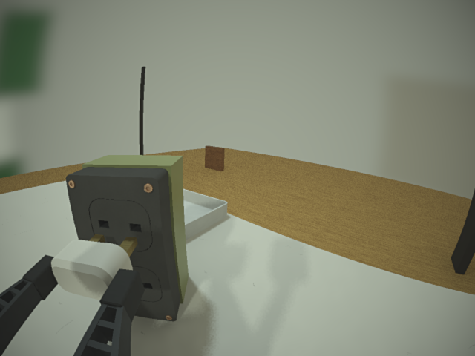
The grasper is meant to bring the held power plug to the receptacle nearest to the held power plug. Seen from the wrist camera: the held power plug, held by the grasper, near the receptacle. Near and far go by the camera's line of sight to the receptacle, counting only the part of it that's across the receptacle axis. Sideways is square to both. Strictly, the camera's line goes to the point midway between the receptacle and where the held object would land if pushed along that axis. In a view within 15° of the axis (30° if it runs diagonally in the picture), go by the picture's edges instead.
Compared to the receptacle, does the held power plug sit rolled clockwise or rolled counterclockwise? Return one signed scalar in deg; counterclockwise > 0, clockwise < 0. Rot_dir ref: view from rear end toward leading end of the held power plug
3

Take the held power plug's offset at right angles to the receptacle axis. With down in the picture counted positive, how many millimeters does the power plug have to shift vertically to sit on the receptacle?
-3.4 mm

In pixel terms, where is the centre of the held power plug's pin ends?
(115, 238)

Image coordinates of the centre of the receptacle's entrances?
(118, 226)

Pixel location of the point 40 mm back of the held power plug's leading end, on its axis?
(80, 283)

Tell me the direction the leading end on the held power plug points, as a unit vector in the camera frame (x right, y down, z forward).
[-0.05, -0.27, 0.96]

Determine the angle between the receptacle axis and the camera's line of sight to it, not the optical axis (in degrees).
39°

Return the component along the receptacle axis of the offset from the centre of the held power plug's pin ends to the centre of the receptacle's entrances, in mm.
7.0 mm

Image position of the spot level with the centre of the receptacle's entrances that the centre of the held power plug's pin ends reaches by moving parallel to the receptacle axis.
(120, 232)

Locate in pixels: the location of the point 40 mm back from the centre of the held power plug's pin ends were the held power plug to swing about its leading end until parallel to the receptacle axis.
(81, 282)

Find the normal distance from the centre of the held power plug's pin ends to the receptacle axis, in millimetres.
4.6 mm
